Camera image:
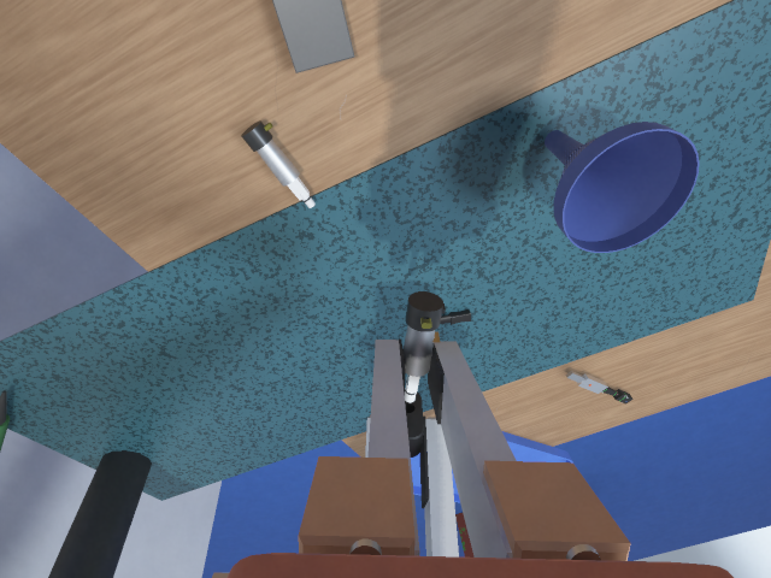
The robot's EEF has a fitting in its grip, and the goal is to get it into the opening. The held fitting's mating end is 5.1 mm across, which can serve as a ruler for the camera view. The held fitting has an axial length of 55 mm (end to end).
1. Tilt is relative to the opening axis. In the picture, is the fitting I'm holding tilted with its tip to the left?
Yes
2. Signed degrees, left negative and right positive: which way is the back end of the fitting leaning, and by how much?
+2°
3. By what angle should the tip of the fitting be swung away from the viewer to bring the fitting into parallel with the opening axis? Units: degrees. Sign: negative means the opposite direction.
5
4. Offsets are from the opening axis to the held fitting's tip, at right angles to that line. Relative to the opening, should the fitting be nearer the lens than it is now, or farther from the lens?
Nearer
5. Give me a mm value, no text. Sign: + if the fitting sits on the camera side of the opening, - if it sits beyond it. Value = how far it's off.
-1.4
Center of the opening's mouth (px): (408, 407)
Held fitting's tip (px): (409, 398)
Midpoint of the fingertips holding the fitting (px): (414, 360)
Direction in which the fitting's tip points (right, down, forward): [-0.08, 0.84, 0.54]
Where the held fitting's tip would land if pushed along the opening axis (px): (408, 405)
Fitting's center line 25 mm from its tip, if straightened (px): (413, 362)
